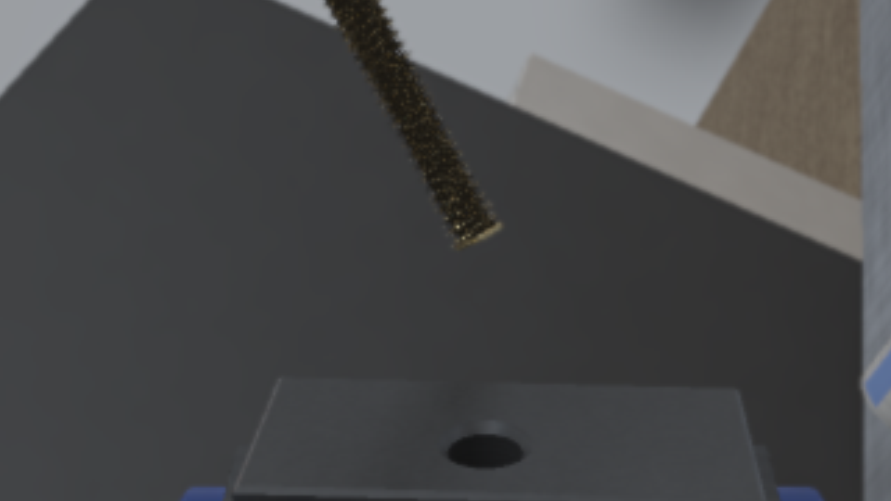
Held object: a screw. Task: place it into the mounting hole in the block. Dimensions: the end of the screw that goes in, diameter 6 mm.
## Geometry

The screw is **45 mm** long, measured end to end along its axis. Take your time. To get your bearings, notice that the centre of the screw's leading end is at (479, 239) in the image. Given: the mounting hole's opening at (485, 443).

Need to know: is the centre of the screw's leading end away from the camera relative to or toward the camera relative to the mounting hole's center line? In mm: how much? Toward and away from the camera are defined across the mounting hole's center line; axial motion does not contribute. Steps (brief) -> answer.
Tip at (479, 239), mounting hole at (485, 443)
Gap along the axis ≈ 7.3 mm
Pushed straight in, it lands at (479, 302)
Its miss has a component of 140.1 px away from the camera
Scale that way ≈ 4.62 px/mm
Offset = 140.1 / 4.62 = 30.3 mm
=> 30.3 mm away
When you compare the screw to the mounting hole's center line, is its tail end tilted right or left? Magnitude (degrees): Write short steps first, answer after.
Tip at (479, 239)
20 mm back along its center line: (390, 72)
If it were straight, that would be at (480, 55)
The difference has a component of 91.4 px left
At about 9.66 px/mm, that's 91.4 / 9.66 = 9.5 mm
Its tail end leans asin(9.5 / 20) = 28° that way, so its tip points right
=> 28 degrees left
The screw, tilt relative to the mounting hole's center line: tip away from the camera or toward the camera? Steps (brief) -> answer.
If it were straight, the screw would be seen about 68° from end-on
It's seen about 86° from end-on
Its tail end leans 86 - 68 = 18° away from the camera, so its tip points toward the camera
=> toward
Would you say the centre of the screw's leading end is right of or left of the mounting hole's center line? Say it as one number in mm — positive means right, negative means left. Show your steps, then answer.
Tip at (479, 239), mounting hole at (485, 443)
Gap along the axis ≈ 7.3 mm
Pushed straight in, it lands at (479, 302)
Its miss has a component of 5.7 px left
Scale that way ≈ 10.21 px/mm
Offset = 5.7 / 10.21 = 0.6 mm
=> -0.6
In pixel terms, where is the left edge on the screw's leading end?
(456, 251)
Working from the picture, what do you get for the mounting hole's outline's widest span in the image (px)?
76
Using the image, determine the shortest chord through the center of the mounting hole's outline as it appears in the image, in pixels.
38
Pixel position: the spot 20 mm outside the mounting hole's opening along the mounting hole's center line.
(485, 232)
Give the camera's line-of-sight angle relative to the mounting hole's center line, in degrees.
60
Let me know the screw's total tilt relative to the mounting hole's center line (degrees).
33
